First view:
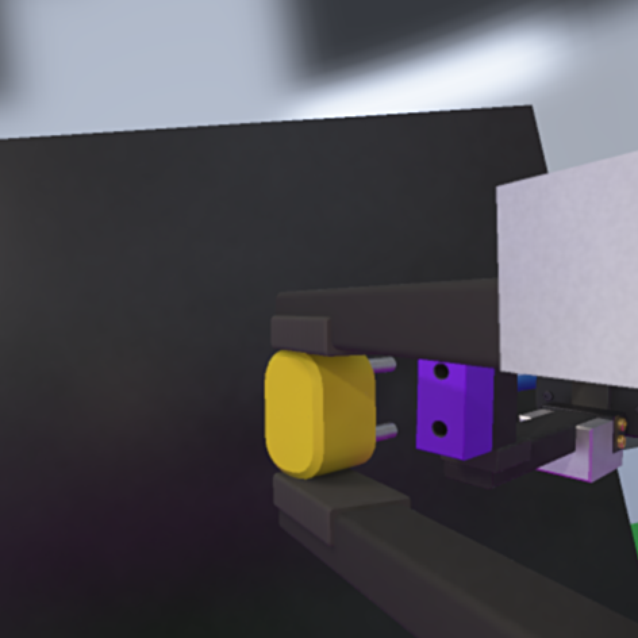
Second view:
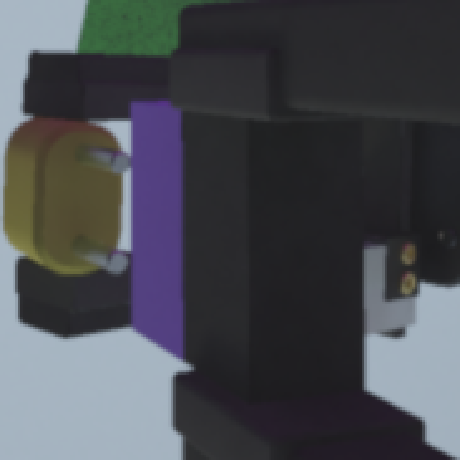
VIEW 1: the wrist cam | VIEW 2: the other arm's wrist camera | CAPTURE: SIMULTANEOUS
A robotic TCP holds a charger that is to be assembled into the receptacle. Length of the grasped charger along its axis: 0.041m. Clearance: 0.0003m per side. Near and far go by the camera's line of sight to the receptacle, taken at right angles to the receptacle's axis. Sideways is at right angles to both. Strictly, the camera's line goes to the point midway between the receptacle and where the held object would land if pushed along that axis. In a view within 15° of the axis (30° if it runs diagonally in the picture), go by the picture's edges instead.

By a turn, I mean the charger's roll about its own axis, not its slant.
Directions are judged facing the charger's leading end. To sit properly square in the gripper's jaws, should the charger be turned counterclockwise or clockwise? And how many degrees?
0 degrees
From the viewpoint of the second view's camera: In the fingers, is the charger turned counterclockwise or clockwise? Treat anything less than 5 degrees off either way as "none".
none
